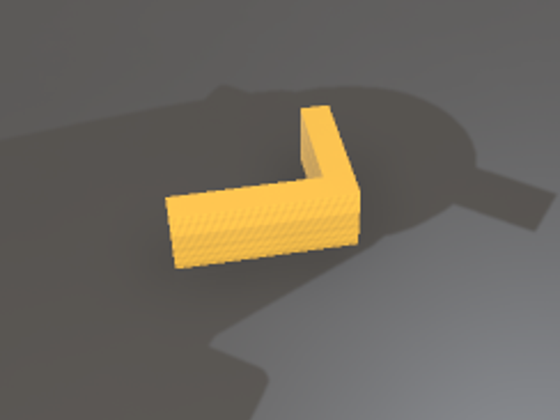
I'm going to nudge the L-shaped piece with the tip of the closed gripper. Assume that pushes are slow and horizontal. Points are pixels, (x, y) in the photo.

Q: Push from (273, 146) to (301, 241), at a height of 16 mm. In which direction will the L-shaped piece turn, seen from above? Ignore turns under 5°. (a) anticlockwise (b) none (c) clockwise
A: b

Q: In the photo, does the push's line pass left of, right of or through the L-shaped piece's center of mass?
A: Through it

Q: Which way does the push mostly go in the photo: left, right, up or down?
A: down
